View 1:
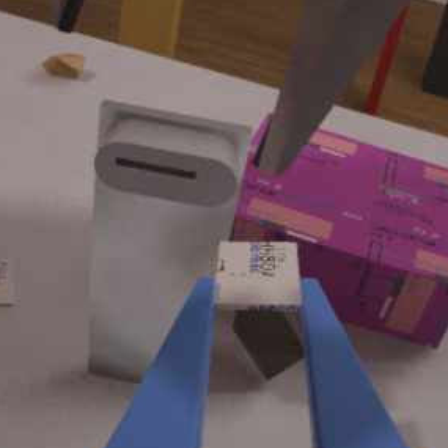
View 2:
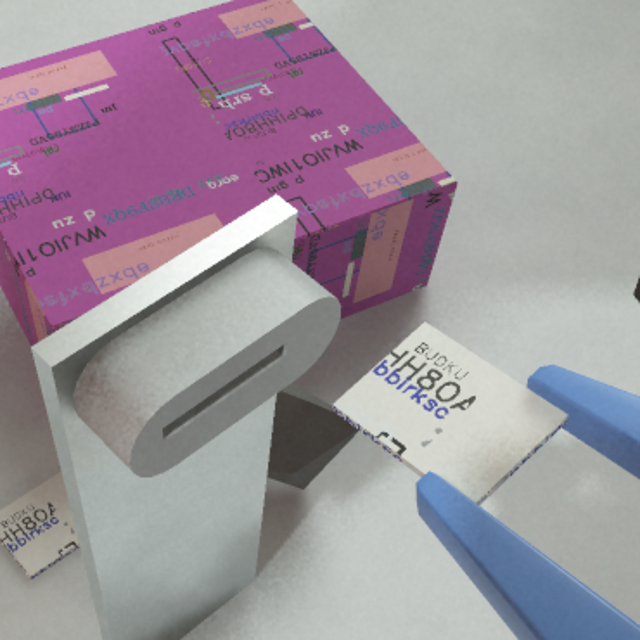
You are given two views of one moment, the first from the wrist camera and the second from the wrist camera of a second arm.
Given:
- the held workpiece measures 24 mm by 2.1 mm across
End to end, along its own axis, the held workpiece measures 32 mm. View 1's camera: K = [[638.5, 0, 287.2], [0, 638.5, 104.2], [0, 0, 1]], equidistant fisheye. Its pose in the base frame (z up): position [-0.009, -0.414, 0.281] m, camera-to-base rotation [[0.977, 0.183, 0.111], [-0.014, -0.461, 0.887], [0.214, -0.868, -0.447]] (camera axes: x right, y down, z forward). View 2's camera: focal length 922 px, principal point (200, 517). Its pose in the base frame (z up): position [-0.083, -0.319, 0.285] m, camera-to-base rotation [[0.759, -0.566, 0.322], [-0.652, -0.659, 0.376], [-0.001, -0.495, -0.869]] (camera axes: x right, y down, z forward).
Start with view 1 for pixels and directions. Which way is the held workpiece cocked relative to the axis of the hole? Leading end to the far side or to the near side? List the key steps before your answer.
If it were straight, the held workpiece would be seen about 40° from end-on
It's seen about 33° from end-on
Its tail end leans 40 - 33 = 7° to the near side, so its leading end points to the far side
Final answer: far side
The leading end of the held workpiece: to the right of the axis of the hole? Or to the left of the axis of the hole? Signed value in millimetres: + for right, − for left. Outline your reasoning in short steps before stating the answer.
Leading end at (258, 244), hole at (155, 169)
Gap along the axis ≈ 3.1 mm
Pushed straight in, it lands at (258, 238)
Its miss has a component of 112.3 px right
Scale that way ≈ 3.23 px/mm
Offset = 112.3 / 3.23 = 34.8 mm
Final answer: 34.8
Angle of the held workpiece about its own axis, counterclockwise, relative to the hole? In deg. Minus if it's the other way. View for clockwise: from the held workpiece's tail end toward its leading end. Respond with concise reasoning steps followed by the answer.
Across its leading end, its midline runs from (220, 243) to (296, 244)
Matched to the hole, that would run from (220, 238) to (295, 250)
So it's rolled about 10° counterclockwise
Final answer: 10
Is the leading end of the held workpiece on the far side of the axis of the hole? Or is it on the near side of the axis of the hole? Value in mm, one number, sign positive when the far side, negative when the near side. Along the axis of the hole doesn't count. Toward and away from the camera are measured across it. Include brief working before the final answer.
View 1: leading end at (258, 244), hole at (155, 169)
View 2: leading end at (379, 365), hole at (226, 391)
Let g be the gap along the axis, d the offset away from view 1's camera, and s the offset to the right in view 1
s ≈ 34.7 mm
In view 1 it looks 13.8 mm out along the axis: 0.57 g + 0.81 d - 0.13 s = 13.8
In view 2 it looks 17.6 mm out along the axis: 0.9 g + 0.4 d + 0.19 s = 17.6
Solving: g = 3.2 mm, d = 20.4 mm
Final answer: 20.4
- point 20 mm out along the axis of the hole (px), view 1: (143, 209)
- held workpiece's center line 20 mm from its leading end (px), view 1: (257, 281)
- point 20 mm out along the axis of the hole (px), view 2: (317, 474)
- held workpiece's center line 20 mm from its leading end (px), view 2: (464, 425)
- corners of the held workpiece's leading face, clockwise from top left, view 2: (332, 404), (424, 321), (424, 328), (333, 410)
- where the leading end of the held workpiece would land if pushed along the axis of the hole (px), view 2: (367, 355)
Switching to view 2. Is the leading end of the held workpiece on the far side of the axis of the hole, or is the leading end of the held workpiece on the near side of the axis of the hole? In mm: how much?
35.1 mm to the far side
